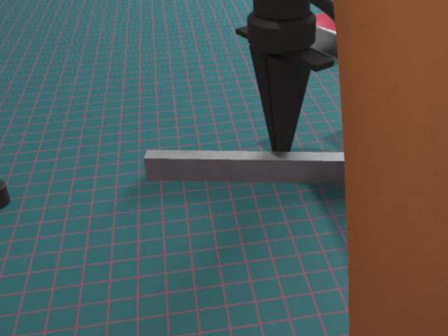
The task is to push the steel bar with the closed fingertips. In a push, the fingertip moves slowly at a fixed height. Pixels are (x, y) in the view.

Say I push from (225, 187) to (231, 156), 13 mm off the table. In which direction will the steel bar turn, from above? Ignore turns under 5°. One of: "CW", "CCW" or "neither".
CW
